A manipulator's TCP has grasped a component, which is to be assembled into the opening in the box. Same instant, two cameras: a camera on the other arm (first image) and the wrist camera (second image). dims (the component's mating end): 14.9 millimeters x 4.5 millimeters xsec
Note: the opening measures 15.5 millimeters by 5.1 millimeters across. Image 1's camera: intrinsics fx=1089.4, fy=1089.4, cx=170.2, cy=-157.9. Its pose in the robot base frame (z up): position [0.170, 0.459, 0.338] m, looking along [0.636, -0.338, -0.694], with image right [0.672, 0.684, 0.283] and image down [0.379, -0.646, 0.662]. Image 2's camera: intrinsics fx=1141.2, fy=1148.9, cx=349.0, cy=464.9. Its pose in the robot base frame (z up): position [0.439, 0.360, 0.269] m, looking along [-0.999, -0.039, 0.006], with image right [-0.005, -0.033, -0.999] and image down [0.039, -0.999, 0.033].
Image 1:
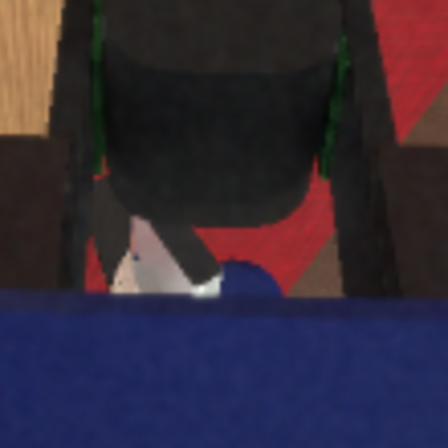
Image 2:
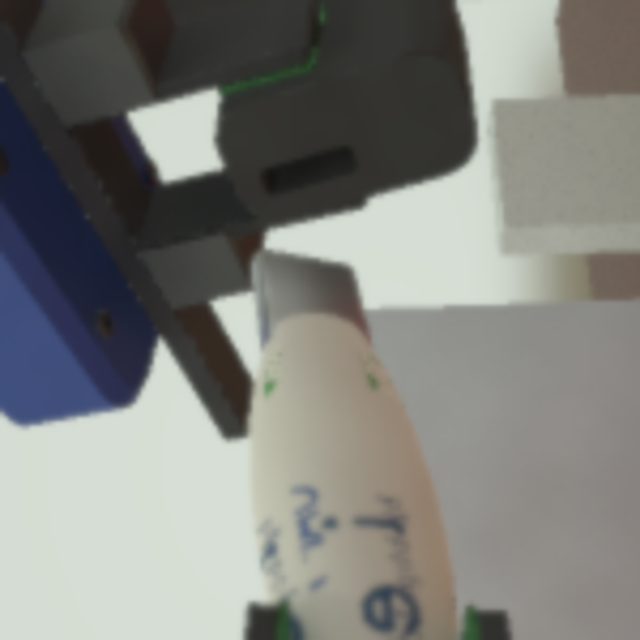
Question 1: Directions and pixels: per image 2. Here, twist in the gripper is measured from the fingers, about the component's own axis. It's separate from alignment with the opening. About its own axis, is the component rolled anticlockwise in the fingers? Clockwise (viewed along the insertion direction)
No

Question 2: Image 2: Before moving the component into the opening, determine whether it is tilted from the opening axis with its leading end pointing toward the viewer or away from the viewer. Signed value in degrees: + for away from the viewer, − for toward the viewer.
3

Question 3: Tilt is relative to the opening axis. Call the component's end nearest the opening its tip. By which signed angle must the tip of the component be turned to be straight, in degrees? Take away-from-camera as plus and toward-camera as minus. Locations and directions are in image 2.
-3°

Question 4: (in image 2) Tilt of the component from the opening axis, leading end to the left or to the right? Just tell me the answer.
Left

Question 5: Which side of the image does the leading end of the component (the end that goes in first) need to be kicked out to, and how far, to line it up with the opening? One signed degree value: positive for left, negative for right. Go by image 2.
-8°

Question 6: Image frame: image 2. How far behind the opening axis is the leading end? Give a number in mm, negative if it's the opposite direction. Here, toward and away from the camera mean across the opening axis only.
0.0

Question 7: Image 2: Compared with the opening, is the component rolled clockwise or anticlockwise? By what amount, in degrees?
37° clockwise

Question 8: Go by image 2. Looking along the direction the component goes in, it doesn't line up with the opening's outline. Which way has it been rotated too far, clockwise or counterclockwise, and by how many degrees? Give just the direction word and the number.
clockwise 37
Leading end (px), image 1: (176, 233)
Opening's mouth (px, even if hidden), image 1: (182, 124)
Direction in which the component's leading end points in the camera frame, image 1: [0.03, -0.64, -0.77]
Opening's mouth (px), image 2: (308, 171)
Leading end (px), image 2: (303, 268)
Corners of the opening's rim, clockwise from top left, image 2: (256, 171), (350, 143), (361, 170), (268, 197)
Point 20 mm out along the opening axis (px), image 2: (304, 252)
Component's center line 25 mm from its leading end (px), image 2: (324, 387)
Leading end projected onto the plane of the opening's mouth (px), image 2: (308, 171)
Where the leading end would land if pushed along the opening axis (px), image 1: (182, 125)
